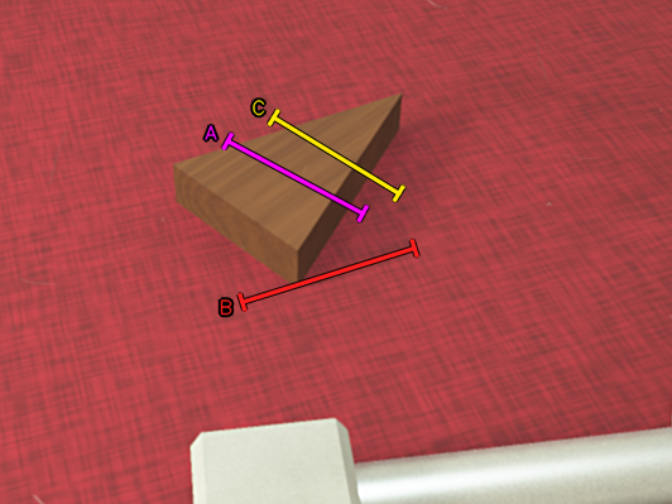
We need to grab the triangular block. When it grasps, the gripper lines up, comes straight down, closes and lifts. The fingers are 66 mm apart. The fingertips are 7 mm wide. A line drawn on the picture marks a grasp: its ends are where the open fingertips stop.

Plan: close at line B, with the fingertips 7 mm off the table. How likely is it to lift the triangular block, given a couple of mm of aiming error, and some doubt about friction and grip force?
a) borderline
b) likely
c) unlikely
c
